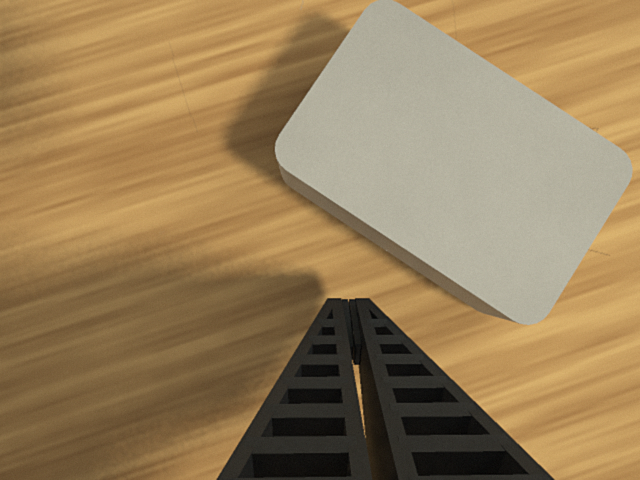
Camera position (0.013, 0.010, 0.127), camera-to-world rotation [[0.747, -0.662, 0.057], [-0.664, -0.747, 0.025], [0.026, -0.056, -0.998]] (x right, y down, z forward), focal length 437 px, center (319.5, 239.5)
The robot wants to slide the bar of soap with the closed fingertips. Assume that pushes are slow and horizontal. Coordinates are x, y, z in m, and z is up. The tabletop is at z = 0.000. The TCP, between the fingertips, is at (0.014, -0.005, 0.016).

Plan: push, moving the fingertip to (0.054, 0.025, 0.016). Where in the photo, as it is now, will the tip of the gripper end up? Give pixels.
(386, 116)

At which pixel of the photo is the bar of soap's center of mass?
(441, 169)

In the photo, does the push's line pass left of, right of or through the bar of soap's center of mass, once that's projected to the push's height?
Left of it

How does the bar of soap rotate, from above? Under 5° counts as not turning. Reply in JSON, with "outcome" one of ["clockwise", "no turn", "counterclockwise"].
{"outcome": "clockwise"}

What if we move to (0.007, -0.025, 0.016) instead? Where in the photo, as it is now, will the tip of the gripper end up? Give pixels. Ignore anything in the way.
(381, 382)

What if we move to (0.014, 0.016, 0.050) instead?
(287, 239)

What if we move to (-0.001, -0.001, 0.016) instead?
(293, 333)
